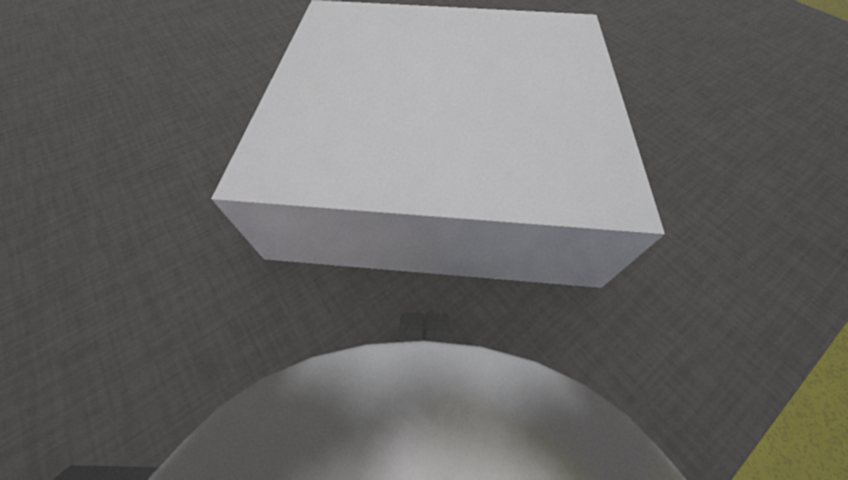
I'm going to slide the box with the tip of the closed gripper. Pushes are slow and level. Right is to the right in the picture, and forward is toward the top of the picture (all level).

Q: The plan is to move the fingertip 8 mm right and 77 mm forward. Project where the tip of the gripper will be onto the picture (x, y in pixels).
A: [439, 174]

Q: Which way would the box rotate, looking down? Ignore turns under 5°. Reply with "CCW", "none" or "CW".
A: none

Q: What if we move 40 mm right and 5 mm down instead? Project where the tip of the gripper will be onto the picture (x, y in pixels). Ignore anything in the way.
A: [522, 327]
